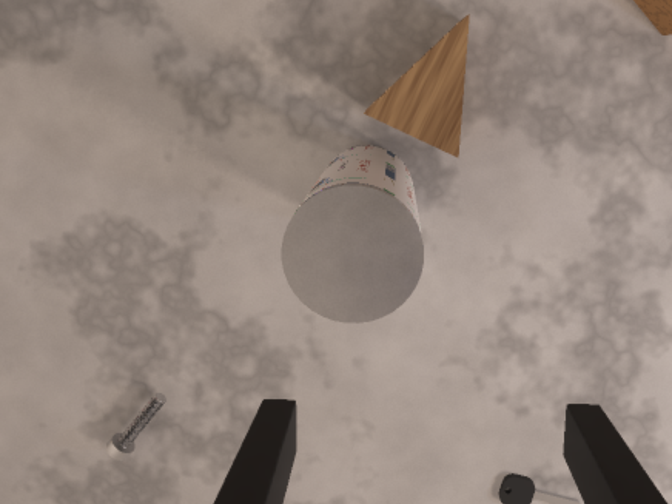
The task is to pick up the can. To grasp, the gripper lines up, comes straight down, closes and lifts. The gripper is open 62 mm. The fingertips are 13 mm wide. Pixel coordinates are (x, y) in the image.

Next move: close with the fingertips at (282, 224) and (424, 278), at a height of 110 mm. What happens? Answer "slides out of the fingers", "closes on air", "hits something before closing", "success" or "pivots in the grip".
success
